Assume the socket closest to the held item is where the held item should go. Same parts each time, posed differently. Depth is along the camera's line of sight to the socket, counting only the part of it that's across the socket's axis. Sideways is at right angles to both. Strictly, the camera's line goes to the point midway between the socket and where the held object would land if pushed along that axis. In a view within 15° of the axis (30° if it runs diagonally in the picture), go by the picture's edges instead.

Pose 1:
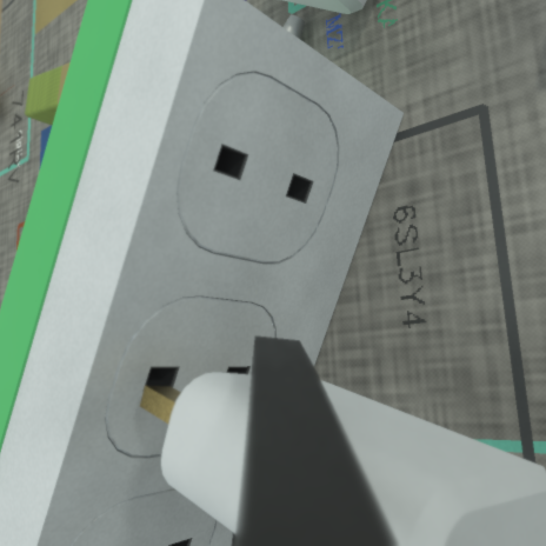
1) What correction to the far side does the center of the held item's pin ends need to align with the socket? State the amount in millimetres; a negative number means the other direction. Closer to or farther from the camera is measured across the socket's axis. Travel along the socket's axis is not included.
2.3

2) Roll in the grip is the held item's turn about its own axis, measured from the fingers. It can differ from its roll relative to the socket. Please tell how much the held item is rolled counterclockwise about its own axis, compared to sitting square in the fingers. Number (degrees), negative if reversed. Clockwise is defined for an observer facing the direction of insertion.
-20

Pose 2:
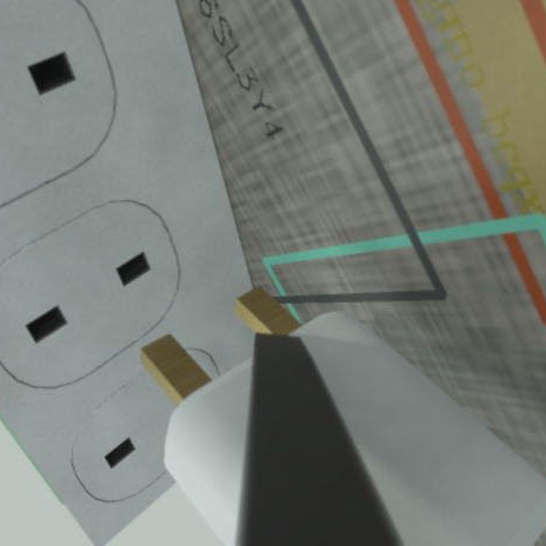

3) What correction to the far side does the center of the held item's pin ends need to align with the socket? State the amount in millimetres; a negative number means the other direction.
-4.4

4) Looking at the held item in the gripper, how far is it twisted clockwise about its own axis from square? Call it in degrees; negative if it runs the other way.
-15

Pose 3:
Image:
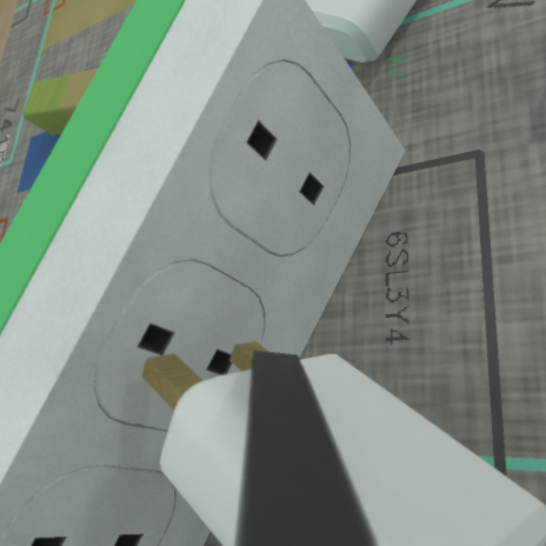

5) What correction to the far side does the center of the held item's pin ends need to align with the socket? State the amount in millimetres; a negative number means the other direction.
3.5

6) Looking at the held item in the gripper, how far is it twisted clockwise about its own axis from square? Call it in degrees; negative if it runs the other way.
9

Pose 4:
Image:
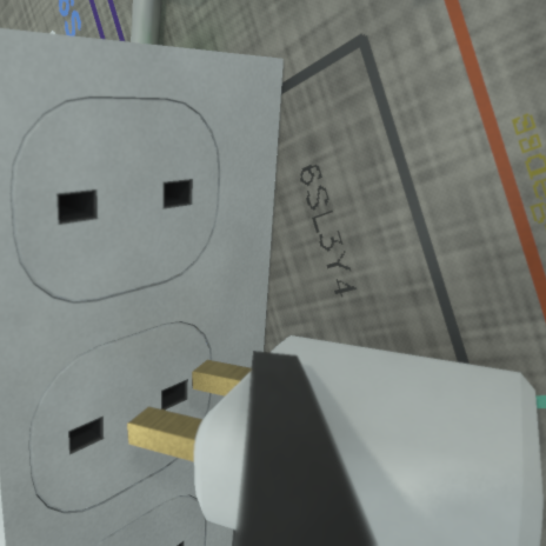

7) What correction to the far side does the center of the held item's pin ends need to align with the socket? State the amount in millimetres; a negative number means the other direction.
5.1

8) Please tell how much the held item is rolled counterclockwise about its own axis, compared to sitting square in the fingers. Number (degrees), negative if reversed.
-2

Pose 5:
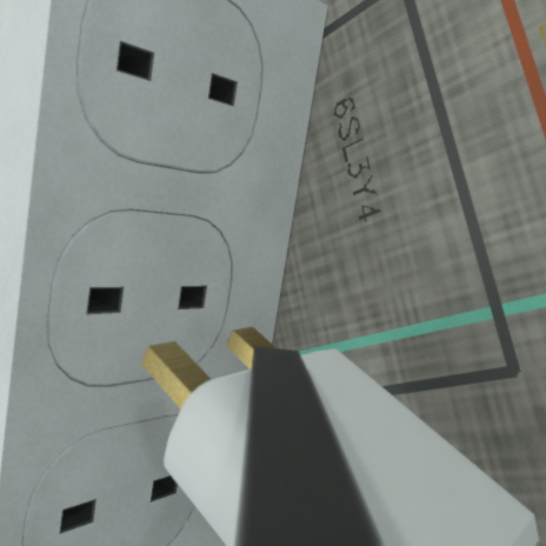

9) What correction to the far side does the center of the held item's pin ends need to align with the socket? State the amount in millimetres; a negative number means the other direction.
-4.8

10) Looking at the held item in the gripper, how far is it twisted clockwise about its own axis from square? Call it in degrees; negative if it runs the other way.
9

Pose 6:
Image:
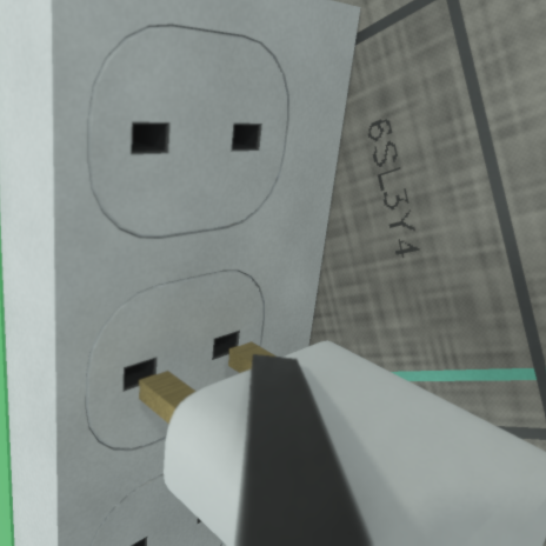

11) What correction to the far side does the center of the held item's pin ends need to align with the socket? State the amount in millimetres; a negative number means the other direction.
0.0

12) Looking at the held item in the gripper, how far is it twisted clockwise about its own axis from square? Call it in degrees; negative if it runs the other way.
0
